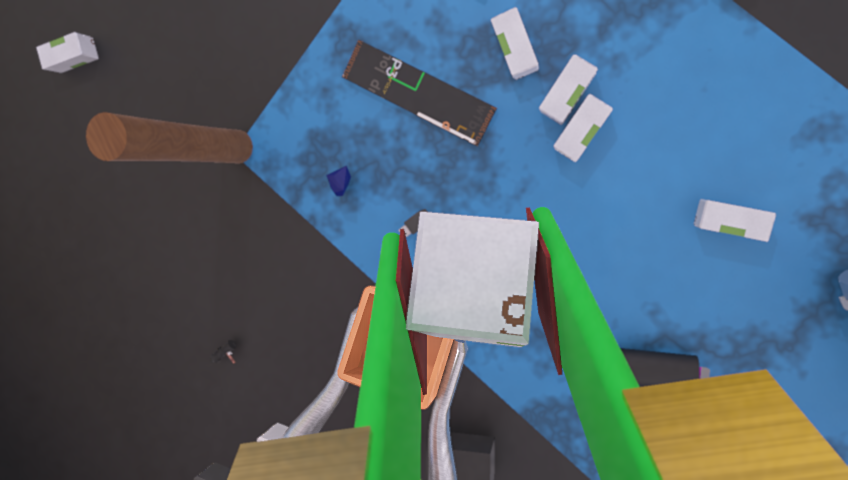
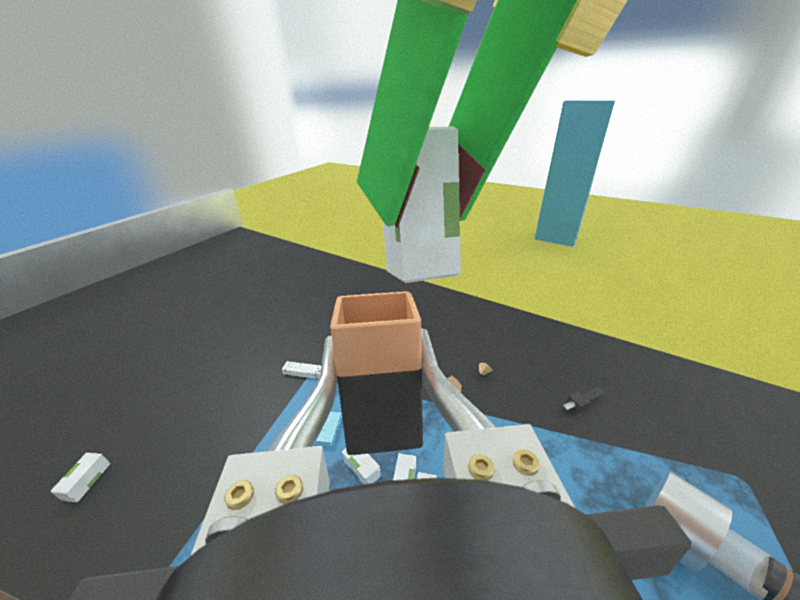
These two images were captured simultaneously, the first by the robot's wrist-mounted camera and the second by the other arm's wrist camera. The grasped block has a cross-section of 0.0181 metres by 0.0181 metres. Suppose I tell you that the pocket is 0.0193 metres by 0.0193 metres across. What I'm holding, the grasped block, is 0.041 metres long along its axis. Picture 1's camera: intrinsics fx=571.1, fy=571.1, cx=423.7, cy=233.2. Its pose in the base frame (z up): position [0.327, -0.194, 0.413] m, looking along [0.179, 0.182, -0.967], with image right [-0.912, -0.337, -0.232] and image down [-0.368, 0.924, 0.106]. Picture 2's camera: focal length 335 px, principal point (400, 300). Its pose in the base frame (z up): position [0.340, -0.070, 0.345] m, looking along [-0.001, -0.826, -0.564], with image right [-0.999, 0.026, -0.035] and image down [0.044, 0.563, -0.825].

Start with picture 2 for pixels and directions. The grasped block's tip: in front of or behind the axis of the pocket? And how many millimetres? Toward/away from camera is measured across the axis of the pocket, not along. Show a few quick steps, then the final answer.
Picture 2: tip at (421, 274), pocket at (374, 307)
Picture 1: tip at (482, 300), pocket at (395, 346)
Let g be the gap along the axis, d the offset away from picture 2's camera, and s the offset to the right in picture 2
s ≈ 14.3 mm
In picture 2 it looks 9.2 mm out along the axis: 0.93 g + 0.37 d - 0.03 s = 9.2
In picture 1 it looks -21.3 mm out along the axis: 0.21 g - 0.7 d - 0.68 s = -21.3
Solving: g = 3.4 mm, d = 17.5 mm
So: 17.5 mm behind
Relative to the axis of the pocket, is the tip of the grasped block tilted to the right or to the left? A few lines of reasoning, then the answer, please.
Tip at (421, 274)
20 mm back along its center line: (418, 210)
If it were straight, that would be at (420, 210)
The difference has a component of 1.9 px to the left
At about 3.33 px/mm, that's 1.9 / 3.33 = 0.6 mm
Its back end leans asin(0.6 / 20) = 2° that way, so its tip points to the right
So: Right
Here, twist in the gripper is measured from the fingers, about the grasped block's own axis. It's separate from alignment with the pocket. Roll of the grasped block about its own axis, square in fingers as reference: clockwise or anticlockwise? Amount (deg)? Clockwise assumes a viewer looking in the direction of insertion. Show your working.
Across its tip, its midline runs from (397, 277) to (445, 271)
Square in the fingers, that would run from (400, 279) to (441, 270)
So it's rolled about 15° clockwise
So: 15° clockwise
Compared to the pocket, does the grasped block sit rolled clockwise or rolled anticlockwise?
Anticlockwise
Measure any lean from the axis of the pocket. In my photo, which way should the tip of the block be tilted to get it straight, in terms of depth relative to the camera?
Away from the camera
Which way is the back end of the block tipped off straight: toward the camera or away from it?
The back end is tipped away from the camera.
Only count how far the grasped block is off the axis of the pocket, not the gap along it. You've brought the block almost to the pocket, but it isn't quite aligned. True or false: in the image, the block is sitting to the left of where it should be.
False
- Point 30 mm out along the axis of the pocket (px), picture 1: (361, 361)
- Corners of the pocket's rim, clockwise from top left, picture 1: (369, 292), (448, 319), (422, 402), (343, 373)
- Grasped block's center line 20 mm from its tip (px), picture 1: (478, 290)
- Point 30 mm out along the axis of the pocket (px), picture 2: (366, 192)
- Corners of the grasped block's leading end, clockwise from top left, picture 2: (390, 273), (435, 267), (456, 275), (405, 282)
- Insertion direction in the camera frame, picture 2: [0.04, 0.93, 0.36]
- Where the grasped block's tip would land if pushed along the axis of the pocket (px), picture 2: (422, 284)
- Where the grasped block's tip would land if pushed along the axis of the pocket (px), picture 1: (483, 300)
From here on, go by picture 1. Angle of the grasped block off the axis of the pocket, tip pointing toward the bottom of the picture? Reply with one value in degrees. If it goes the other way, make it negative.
+6
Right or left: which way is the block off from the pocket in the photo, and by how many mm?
Right, 20.0 mm
